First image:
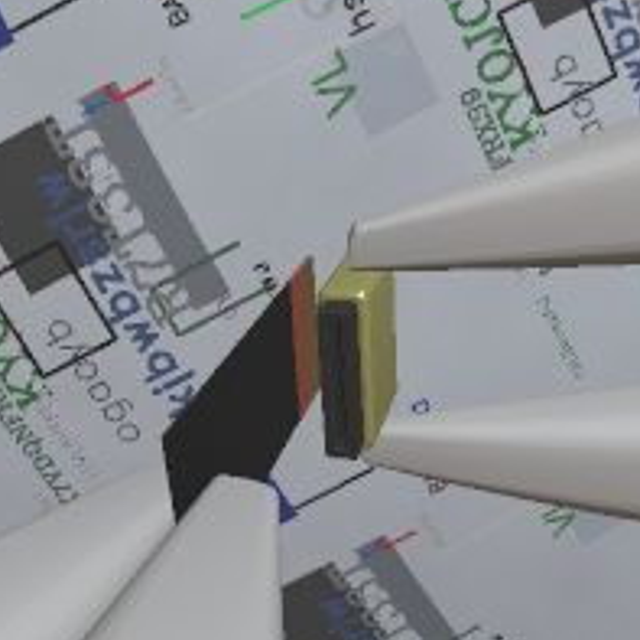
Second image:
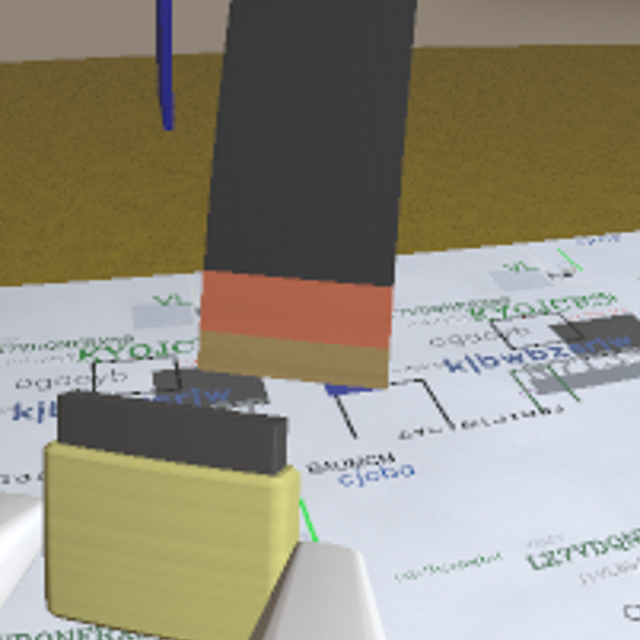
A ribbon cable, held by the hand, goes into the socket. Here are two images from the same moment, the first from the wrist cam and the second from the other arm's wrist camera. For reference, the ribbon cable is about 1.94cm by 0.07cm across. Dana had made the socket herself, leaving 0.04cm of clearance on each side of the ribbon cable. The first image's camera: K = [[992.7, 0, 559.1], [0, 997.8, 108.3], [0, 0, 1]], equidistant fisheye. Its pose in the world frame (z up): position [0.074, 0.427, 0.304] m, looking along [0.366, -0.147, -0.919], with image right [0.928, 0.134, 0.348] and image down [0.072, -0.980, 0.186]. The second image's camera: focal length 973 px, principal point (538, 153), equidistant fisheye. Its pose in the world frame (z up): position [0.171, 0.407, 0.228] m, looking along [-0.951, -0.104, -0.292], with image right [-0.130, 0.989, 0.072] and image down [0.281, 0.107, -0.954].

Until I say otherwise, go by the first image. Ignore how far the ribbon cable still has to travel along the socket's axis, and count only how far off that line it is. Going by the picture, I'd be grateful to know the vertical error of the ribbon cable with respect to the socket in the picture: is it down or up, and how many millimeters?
Up, 12.0 mm
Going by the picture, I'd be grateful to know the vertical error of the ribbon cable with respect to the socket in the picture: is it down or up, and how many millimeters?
Up, 12.0 mm
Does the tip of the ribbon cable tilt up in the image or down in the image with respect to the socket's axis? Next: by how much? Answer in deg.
0°
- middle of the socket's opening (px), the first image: (336, 389)
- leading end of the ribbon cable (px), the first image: (314, 322)
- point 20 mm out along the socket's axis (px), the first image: (298, 459)
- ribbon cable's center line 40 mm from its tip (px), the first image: (210, 476)
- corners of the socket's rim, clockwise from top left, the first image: (327, 324), (338, 325), (345, 449), (336, 448)
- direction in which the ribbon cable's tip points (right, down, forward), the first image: [0.04, -0.19, 0.98]
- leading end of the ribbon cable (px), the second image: (290, 379)
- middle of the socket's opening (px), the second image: (170, 407)
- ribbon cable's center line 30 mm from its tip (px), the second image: (313, 77)
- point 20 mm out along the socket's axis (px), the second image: (182, 207)
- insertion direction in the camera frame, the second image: [-0.07, 0.99, -0.10]
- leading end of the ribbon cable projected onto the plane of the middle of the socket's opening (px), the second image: (288, 418)
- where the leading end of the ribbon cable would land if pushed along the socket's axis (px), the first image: (322, 311)
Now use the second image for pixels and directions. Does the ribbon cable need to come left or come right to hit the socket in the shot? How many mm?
Left, 11.9 mm
